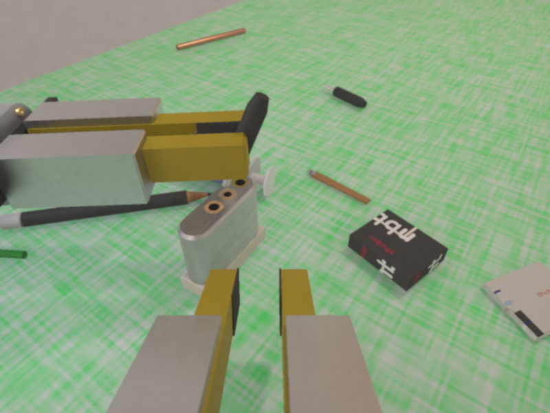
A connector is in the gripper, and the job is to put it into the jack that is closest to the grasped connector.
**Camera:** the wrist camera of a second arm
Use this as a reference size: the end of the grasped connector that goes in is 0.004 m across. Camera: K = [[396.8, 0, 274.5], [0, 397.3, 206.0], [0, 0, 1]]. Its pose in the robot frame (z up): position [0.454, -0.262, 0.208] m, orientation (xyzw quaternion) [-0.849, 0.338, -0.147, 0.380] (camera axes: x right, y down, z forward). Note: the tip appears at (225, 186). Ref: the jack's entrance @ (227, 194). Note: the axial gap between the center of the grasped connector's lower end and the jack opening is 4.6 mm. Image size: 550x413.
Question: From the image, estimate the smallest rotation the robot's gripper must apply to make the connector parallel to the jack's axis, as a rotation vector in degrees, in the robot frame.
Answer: [-13, -19, 0]

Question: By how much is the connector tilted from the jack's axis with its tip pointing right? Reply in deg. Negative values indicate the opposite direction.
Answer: -23

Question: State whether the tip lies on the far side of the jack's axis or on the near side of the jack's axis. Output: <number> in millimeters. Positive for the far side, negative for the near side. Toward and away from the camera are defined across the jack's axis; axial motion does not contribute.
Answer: +2

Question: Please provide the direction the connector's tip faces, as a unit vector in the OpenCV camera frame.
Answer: [-0.38, 0.73, 0.57]

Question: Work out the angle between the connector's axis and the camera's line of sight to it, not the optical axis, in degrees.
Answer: 55

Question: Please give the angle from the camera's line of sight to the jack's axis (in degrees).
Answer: 50

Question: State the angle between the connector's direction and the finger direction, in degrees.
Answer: 115

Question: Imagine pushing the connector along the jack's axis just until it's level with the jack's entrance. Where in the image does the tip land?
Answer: (225, 192)

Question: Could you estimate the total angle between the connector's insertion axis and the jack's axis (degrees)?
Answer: 23
